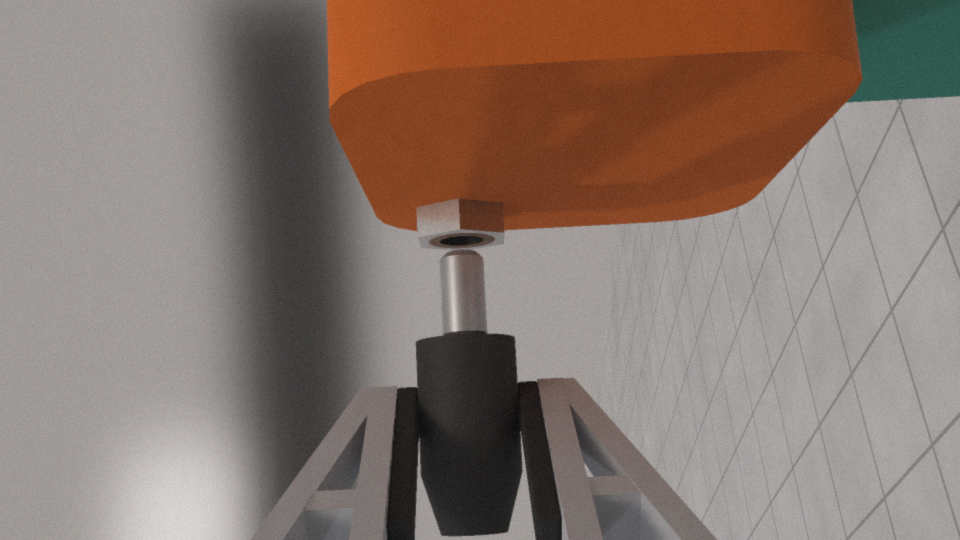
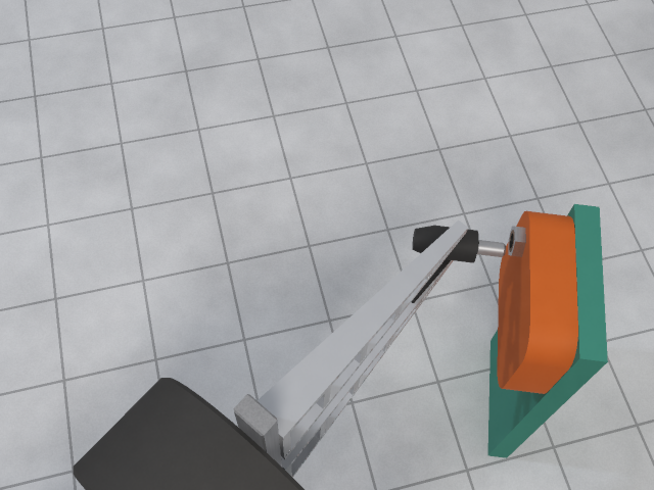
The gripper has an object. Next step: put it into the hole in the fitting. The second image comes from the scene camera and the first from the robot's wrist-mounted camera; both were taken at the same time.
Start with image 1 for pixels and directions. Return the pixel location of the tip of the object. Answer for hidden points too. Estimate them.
(461, 252)
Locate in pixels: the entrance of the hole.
(461, 240)
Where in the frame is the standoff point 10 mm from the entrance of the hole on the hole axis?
(465, 316)
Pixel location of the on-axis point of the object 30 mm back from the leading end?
(472, 498)
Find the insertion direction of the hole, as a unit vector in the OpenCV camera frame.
[-0.05, -0.98, 0.19]
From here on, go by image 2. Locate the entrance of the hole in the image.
(511, 240)
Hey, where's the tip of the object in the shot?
(504, 250)
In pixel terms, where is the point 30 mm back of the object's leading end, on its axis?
(424, 240)
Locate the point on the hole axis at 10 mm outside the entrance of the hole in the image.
(485, 237)
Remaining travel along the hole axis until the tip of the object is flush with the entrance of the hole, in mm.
2.6 mm
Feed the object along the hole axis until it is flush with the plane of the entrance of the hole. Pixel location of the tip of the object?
(511, 251)
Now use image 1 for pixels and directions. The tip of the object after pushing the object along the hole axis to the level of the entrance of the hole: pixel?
(460, 232)
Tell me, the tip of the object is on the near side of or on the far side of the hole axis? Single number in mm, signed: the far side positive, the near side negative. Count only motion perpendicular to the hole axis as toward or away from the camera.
-4.4
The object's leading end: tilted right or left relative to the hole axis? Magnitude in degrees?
0.0°
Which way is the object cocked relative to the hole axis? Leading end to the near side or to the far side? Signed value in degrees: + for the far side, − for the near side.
0.0
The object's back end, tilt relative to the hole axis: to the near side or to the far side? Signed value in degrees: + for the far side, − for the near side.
0.0
